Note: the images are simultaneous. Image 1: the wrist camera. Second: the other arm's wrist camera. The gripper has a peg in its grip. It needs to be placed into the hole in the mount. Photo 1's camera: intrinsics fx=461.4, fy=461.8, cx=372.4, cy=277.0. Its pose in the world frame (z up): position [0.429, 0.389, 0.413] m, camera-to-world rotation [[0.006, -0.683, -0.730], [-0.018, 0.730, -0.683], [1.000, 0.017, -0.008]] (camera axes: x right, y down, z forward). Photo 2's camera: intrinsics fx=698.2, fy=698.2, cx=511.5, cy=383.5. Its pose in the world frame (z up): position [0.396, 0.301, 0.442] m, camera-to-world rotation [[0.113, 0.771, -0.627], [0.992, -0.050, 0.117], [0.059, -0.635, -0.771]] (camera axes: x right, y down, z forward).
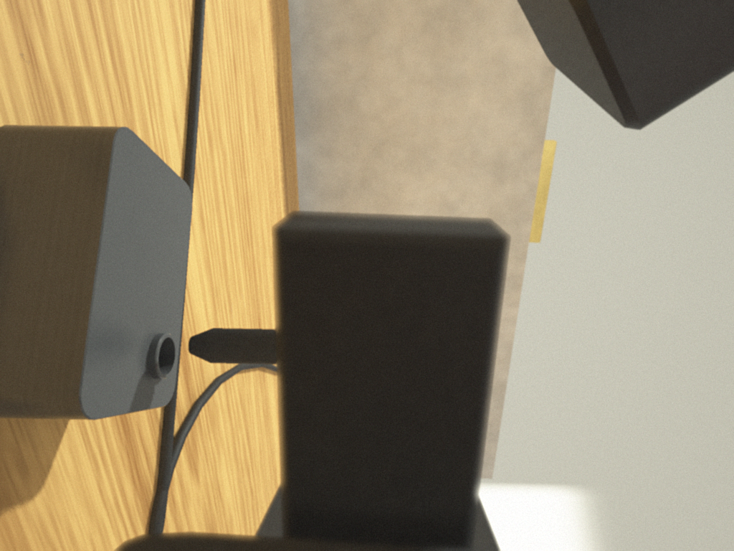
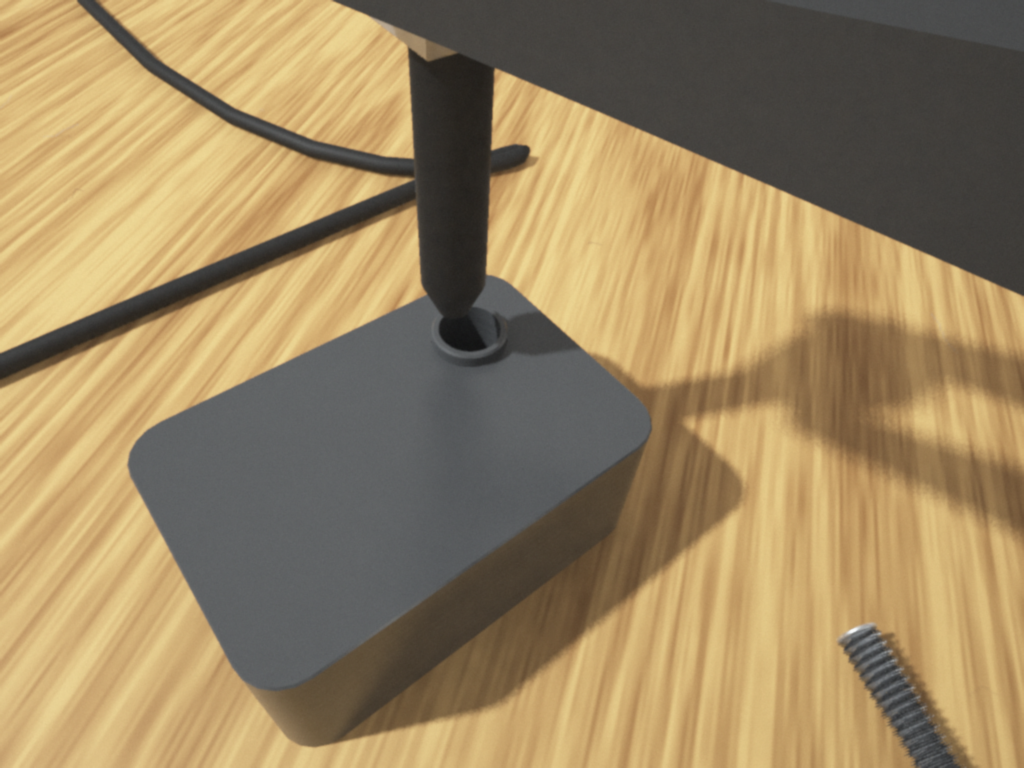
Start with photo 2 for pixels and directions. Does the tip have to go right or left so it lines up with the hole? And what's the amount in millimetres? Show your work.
Tip at [453, 307], hole at [469, 328]
Gap along the axis ≈ 7.4 mm
Pushed straight in, it lands at [453, 336]
Its miss has a component of 15.8 px left
Scale that way ≈ 5.36 px/mm
Offset = 15.8 / 5.36 = 2.9 mm
=> 2.9 mm right
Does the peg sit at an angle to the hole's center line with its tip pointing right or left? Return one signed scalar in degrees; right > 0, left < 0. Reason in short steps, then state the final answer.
Tip at [453, 307]
30 mm back along its center line: [452, 158]
If it were straight, that would be at [452, 158]
The difference has a component of 0.0 px left
At about 6.93 px/mm, that's 0.0 / 6.93 = 0.0 mm
Its back end leans asin(0.0 / 30) = 0° that way
=> 0
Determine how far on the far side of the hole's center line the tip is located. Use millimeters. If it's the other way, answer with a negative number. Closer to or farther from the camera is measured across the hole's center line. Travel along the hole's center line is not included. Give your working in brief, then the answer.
Photo 2: tip at [453, 307], hole at [469, 328]
Photo 1: tip at [191, 345], hole at [167, 355]
Let g be the gap along the axis, d the offset away from photo 2's camera, and s the offset to the right in photo 2
s ≈ -2.9 mm
In photo 2 it looks 3.7 mm out along the axis: 0.69 g + 0.72 d + 0.01 s = 3.7
In photo 1 it looks 6.8 mm out along the axis: 0.91 g + 0.32 d - 0.25 s = 6.8
Solving: g = 7.3 mm, d = -1.8 mm
=> -1.8
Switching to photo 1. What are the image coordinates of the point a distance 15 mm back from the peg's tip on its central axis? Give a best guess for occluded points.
[238, 345]
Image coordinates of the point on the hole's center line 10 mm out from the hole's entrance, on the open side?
[198, 356]
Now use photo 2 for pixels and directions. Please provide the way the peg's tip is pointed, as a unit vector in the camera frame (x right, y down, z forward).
[-0.06, 0.63, 0.77]
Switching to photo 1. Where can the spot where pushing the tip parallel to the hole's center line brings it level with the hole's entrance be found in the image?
[168, 344]
